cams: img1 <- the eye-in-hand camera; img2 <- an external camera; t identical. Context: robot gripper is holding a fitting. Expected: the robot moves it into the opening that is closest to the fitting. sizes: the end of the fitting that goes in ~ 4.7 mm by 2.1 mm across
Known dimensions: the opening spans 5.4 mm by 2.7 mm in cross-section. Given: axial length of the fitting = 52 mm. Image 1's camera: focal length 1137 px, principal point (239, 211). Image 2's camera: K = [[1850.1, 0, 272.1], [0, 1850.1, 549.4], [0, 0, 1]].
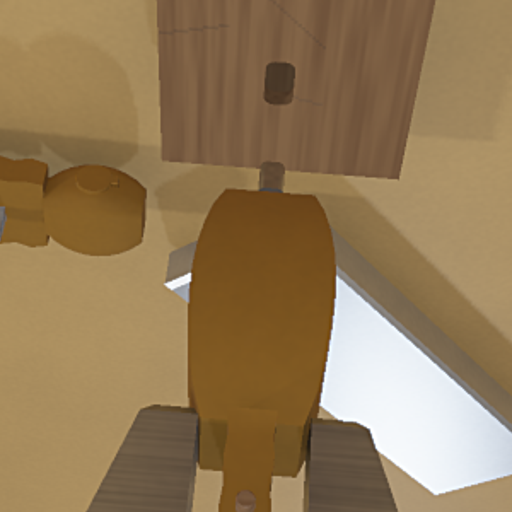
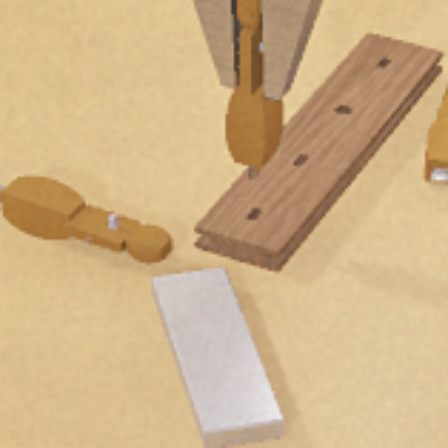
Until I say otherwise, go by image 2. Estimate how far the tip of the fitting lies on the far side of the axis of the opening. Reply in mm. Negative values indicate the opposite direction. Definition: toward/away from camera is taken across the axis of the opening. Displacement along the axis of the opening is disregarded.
0.0
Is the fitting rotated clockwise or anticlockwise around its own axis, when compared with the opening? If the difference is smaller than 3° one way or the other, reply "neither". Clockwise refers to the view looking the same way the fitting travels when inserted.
neither
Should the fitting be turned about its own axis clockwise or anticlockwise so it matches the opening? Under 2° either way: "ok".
ok
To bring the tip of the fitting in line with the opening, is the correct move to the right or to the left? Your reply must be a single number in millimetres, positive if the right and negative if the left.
0.0
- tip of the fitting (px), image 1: (271, 179)
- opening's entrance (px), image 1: (279, 83)
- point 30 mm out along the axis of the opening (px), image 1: (257, 357)
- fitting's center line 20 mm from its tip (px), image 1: (255, 379)
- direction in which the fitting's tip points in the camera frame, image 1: [0.08, -0.76, 0.65]
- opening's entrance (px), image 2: (254, 214)
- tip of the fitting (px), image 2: (254, 174)
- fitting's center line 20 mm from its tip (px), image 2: (254, 105)
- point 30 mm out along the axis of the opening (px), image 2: (254, 112)
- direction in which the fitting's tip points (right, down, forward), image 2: [-0.01, 0.71, 0.71]
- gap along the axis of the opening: 11.9 mm
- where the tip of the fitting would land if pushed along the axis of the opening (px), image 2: (254, 214)
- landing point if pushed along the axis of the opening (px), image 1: (279, 83)
